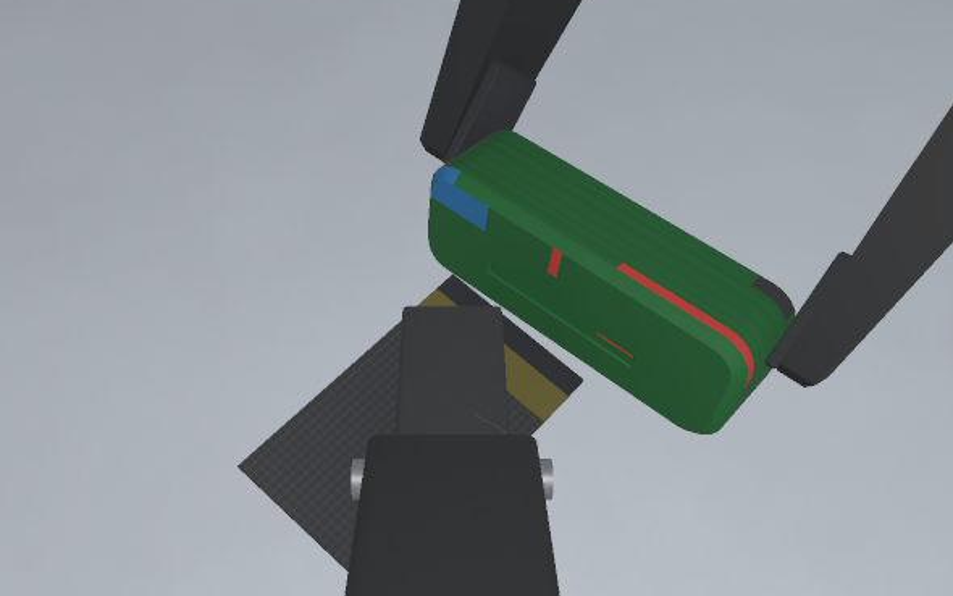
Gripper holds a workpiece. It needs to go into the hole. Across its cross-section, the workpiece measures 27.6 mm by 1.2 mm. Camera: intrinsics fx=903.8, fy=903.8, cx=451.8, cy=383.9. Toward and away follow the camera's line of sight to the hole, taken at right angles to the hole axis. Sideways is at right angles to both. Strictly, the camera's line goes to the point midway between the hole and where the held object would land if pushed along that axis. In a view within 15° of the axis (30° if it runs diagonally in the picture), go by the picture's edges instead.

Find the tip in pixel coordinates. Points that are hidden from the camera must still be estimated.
(516, 327)
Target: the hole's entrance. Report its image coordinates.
(557, 312)
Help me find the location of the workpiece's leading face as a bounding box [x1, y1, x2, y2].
[452, 273, 583, 382]
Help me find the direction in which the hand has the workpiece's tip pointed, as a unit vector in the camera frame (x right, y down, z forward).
[0.67, -0.64, 0.39]
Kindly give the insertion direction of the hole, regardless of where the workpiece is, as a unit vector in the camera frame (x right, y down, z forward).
[0.66, -0.56, 0.51]
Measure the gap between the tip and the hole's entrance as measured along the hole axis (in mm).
4.5 mm
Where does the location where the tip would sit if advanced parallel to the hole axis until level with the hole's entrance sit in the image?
(533, 312)
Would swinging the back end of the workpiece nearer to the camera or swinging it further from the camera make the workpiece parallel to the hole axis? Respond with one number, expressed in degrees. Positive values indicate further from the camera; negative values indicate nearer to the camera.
-8
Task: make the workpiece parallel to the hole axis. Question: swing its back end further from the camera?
no
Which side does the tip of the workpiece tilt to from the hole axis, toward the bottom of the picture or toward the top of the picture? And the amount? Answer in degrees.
up, 3°
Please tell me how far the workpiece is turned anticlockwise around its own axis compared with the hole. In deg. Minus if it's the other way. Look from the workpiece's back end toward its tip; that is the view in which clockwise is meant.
-8
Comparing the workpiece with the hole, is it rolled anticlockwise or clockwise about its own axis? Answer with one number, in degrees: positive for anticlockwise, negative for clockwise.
-8
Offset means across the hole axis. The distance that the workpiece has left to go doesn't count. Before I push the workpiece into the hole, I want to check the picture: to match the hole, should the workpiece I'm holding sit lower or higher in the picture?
lower
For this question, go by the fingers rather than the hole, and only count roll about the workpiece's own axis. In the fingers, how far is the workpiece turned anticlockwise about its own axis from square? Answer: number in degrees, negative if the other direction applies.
-14
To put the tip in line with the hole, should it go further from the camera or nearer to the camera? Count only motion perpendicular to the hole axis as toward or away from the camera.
nearer
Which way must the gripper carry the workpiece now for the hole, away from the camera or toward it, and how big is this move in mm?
Toward the camera, 4.7 mm.
